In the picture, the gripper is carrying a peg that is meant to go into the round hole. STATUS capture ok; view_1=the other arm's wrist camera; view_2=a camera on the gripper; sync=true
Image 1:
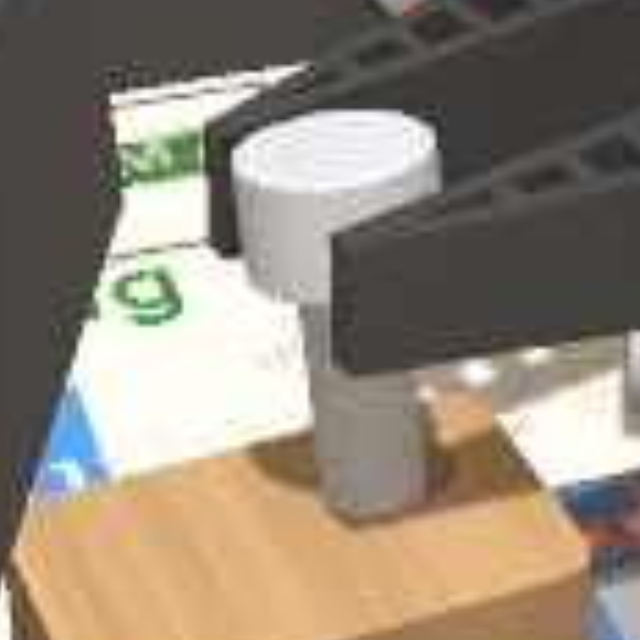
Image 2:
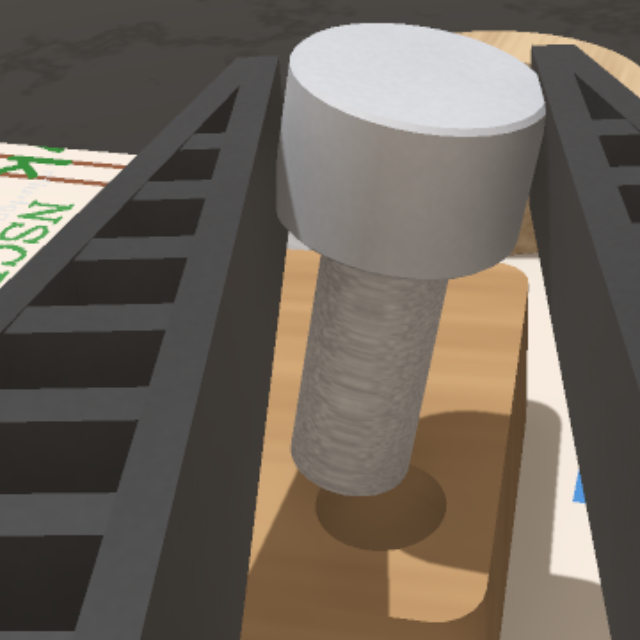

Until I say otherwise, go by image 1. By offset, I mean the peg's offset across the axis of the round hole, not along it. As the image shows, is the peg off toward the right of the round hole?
No
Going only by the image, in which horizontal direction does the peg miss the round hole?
Leftward
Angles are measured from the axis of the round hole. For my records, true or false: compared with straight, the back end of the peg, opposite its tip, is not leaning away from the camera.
False
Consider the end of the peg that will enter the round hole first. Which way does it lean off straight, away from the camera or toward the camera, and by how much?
Toward the camera, 9.6°
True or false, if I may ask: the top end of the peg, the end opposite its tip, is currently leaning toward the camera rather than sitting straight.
False
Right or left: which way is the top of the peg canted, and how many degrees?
Left, 5.7 degrees
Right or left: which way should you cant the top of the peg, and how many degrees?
Right, 5.7 degrees
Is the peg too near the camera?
Yes
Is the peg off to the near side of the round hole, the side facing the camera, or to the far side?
near
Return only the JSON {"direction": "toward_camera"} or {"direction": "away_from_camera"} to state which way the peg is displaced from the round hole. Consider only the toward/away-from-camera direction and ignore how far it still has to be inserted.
{"direction": "toward_camera"}
